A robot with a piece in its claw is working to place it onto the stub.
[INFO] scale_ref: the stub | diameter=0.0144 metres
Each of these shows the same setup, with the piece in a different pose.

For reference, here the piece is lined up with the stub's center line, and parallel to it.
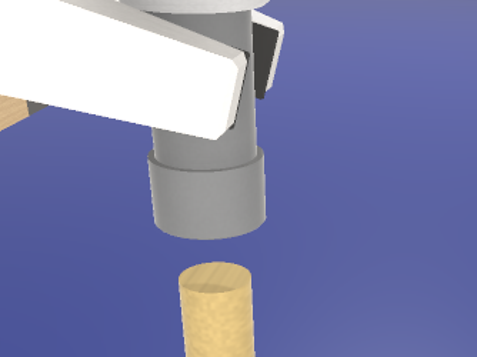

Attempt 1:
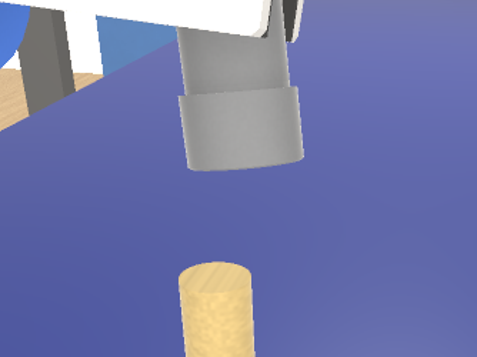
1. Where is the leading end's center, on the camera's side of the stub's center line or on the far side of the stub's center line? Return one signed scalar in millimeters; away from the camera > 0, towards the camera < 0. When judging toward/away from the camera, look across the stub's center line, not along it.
-3
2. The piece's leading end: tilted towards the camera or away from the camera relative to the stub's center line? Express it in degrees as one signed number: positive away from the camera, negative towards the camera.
-13
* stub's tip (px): (214, 277)
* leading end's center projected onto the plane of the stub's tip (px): (251, 281)
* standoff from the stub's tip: 24 mm

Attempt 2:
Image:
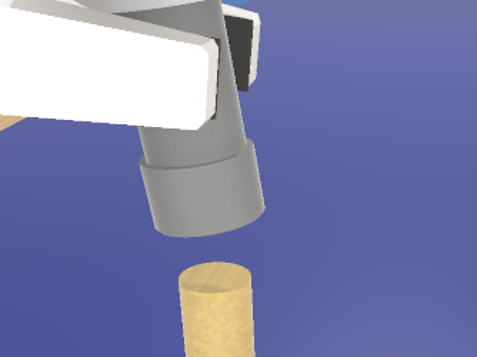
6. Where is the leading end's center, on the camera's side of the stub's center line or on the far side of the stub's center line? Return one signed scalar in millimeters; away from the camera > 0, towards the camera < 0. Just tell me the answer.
0
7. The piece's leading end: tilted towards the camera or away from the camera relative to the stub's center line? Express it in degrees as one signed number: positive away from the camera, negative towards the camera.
-3
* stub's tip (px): (214, 277)
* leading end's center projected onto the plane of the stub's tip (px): (214, 277)
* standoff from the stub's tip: 13 mm

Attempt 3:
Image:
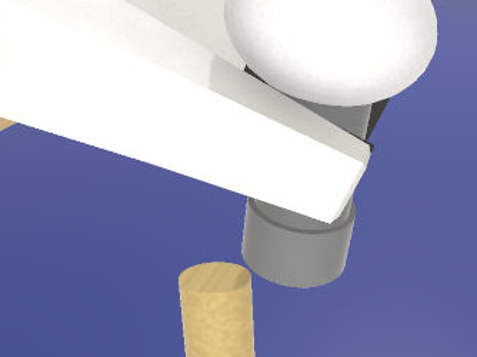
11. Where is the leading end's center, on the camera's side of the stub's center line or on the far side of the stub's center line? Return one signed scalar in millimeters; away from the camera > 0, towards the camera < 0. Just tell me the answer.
+3
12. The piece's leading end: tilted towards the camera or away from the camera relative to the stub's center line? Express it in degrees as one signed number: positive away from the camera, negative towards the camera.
+11
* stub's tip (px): (214, 277)
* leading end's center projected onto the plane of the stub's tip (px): (293, 268)
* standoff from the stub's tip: 3 mm

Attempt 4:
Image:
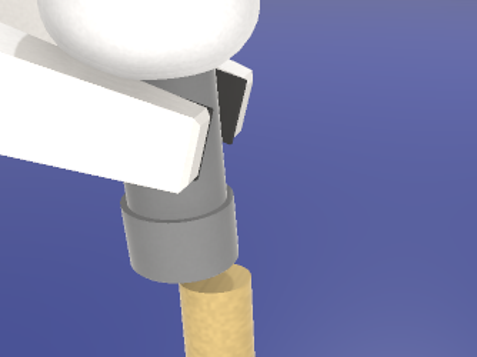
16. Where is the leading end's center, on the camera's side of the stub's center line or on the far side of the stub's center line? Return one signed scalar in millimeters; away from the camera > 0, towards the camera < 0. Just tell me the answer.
+2
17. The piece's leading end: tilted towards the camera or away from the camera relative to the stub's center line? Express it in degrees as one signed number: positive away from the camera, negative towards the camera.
+5
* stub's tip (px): (214, 277)
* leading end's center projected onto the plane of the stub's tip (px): (186, 274)
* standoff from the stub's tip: 4 mm

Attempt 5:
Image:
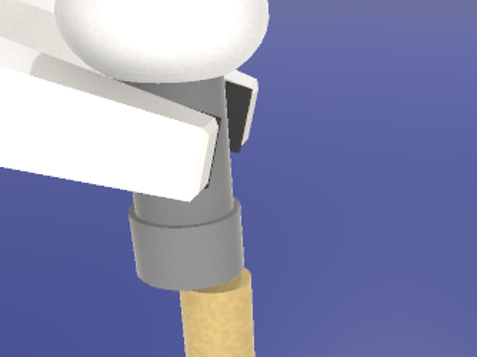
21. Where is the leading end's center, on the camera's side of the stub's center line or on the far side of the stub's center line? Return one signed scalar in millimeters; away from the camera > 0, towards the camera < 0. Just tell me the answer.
+2
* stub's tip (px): (214, 277)
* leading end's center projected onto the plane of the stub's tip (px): (191, 274)
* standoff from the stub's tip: 2 mm
